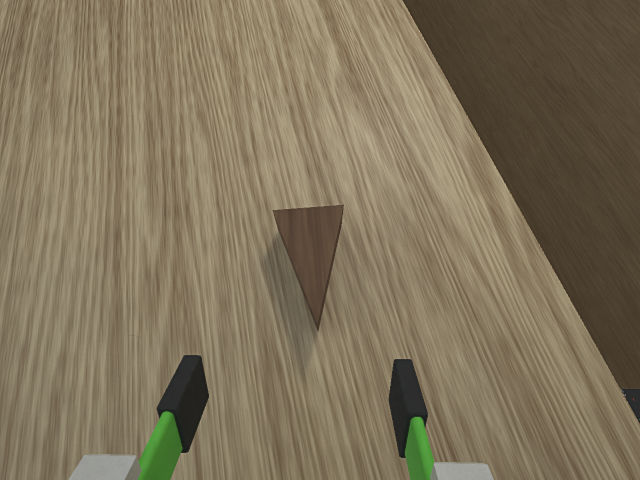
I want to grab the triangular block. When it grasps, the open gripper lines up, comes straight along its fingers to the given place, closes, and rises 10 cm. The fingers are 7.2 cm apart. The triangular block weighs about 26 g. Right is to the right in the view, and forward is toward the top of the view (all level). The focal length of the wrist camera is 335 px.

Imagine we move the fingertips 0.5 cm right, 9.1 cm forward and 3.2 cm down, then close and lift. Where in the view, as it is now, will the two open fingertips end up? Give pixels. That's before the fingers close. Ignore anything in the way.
[252, 212] and [374, 213]

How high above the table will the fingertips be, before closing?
3.3 cm

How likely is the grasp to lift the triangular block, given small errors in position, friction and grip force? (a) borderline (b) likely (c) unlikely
a

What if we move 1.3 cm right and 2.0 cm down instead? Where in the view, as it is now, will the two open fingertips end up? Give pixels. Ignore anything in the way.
[250, 378] and [412, 381]

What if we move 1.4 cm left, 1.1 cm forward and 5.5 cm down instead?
[215, 359] and [345, 361]
